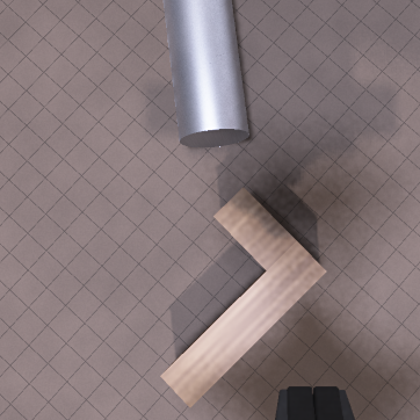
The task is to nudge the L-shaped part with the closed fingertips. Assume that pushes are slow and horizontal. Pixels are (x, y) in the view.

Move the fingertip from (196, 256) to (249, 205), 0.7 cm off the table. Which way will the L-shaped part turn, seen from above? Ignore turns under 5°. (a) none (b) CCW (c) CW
c
